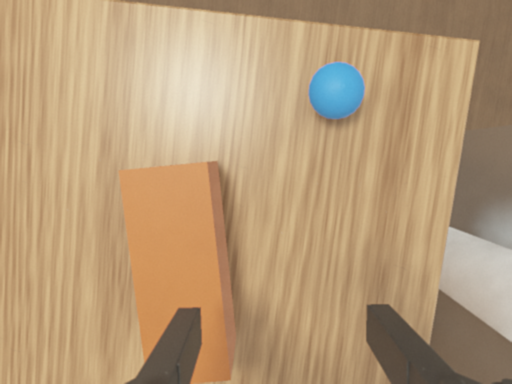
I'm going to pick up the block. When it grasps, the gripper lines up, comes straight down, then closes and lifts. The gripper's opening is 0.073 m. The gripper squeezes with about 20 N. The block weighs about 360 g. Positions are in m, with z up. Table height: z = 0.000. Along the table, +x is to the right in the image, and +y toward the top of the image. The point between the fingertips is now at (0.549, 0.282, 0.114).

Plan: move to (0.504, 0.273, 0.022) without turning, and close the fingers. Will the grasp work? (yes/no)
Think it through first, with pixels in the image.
Open fingertips: (157, 275) and (260, 273)
Their height above the table: 0.022 m
Way in: a finger hits the block at (142, 306).
Answer: no

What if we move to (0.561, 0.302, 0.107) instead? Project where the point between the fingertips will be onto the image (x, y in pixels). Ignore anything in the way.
(308, 274)

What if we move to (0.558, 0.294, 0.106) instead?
(300, 290)
